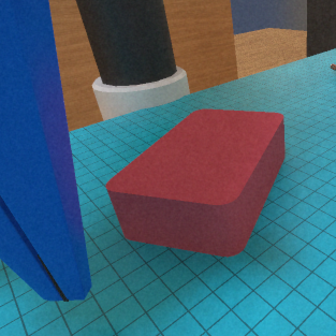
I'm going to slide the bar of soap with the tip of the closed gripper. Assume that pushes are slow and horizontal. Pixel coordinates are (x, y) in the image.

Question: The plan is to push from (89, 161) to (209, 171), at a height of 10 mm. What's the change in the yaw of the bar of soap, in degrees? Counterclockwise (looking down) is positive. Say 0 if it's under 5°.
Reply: 0

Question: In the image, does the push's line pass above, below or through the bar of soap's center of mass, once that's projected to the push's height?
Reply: Through it

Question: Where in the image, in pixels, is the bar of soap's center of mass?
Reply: (213, 166)
